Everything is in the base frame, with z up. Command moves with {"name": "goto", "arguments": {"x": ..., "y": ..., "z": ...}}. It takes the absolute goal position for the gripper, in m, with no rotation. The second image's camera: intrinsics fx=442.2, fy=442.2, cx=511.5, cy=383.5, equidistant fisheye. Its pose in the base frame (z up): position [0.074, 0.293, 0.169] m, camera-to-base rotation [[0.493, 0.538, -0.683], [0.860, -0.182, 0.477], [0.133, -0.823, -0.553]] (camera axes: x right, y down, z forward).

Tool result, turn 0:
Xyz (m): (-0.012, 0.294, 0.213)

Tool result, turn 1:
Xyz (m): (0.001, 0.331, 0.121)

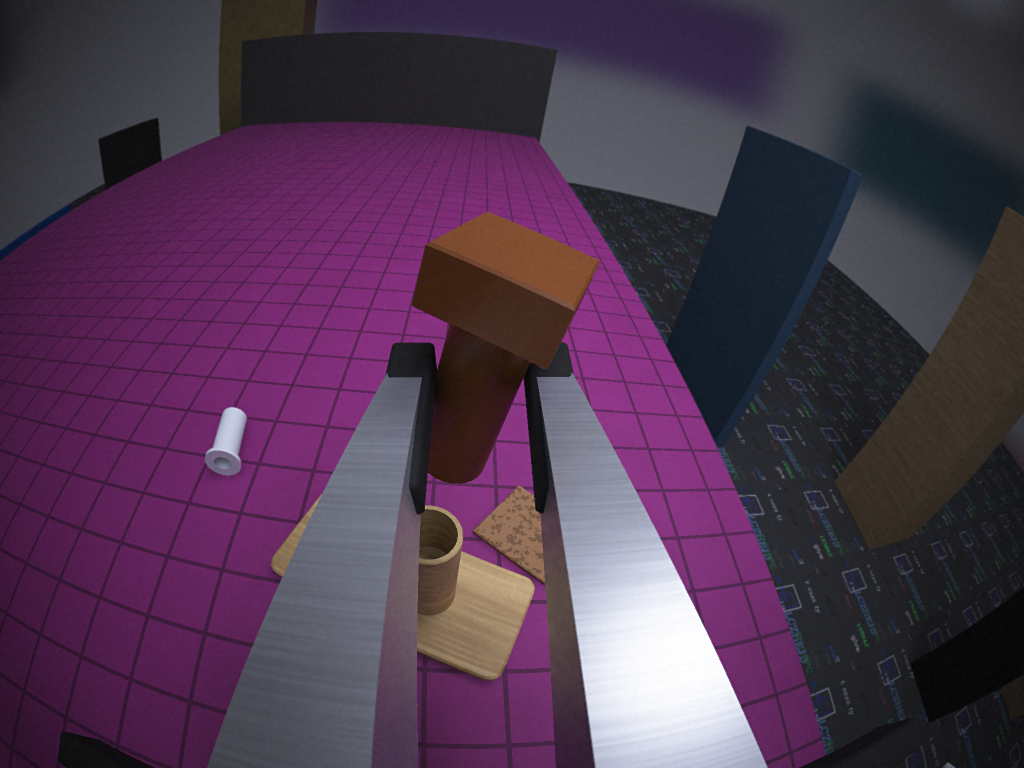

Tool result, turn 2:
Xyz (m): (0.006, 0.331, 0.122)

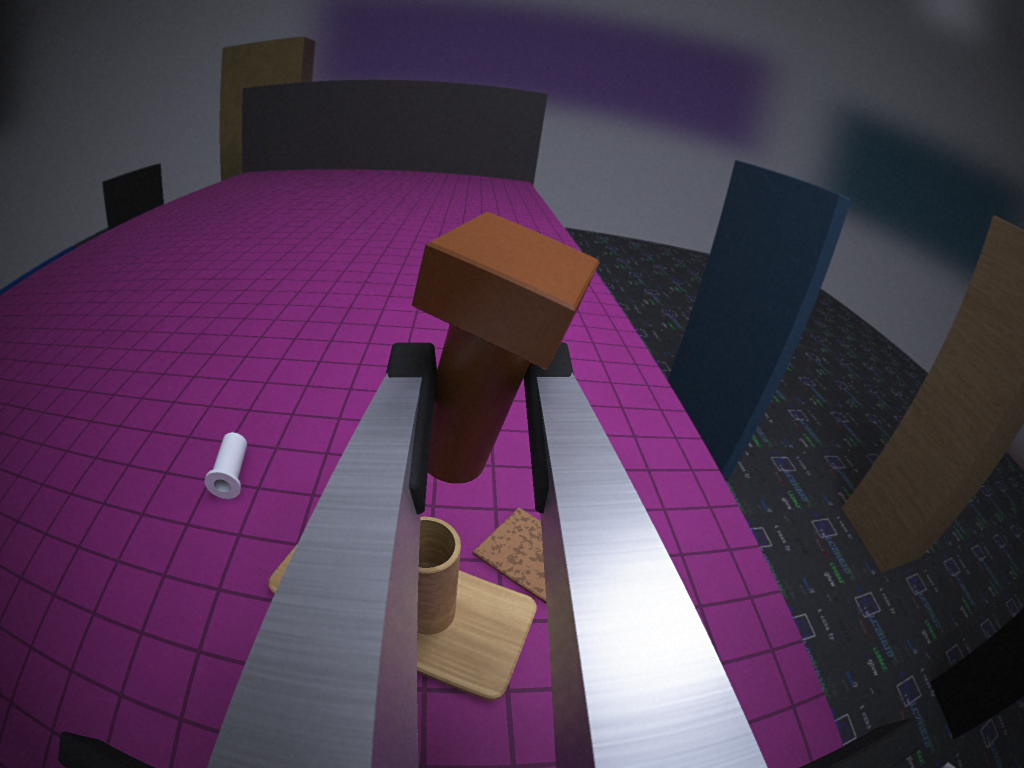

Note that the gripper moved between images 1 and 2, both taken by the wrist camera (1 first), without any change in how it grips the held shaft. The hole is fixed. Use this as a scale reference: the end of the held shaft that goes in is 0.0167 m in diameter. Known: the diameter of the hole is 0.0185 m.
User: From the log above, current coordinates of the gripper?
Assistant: (0.006, 0.331, 0.122)
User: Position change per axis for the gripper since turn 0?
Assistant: (0.018, 0.037, -0.091)
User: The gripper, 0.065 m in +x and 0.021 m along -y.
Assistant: {"name": "goto", "arguments": {"x": 0.071, "y": 0.310, "z": 0.122}}
